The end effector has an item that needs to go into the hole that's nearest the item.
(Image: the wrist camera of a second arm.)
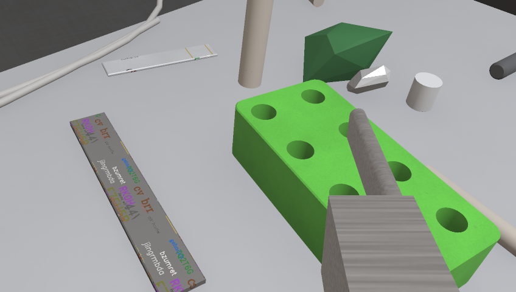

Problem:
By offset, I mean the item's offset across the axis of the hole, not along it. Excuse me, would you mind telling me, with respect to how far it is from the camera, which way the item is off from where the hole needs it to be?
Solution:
Too near the camera

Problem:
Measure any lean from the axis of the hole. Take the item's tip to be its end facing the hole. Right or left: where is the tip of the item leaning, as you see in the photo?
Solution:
left

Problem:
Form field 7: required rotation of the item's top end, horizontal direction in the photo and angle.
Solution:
Left, 2°

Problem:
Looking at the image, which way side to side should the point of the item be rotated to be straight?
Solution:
Right

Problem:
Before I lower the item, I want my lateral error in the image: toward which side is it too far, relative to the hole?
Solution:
The left.
